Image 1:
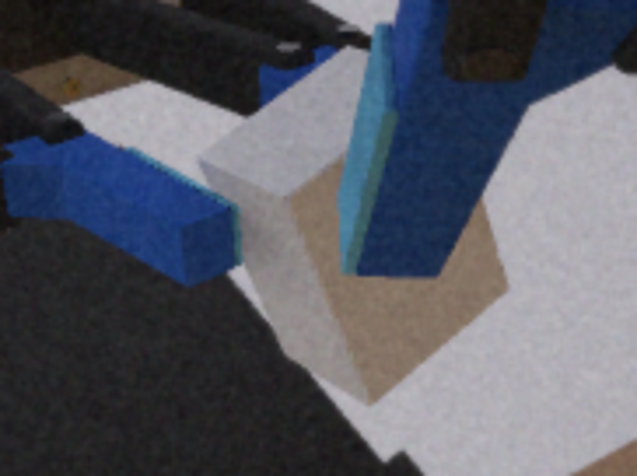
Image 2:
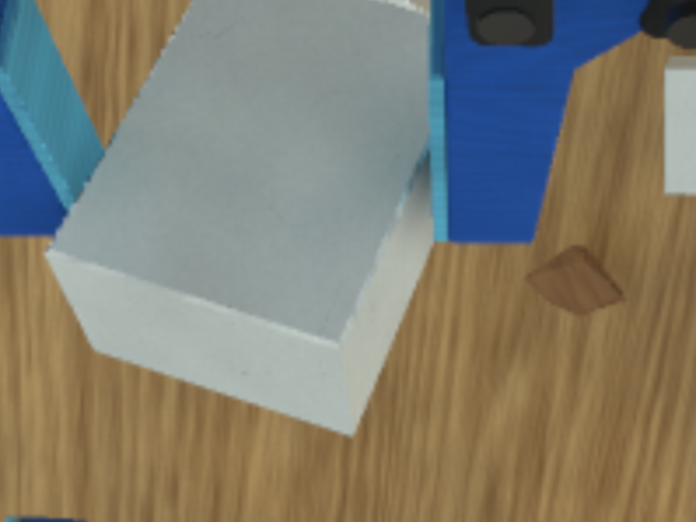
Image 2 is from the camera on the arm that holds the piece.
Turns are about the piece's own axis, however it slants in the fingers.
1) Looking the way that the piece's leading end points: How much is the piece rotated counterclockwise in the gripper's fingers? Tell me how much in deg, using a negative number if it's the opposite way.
-18

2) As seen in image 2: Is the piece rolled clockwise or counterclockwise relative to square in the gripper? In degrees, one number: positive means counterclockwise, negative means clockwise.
-18

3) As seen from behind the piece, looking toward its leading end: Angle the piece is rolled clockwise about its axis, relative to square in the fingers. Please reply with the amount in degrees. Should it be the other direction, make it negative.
+18
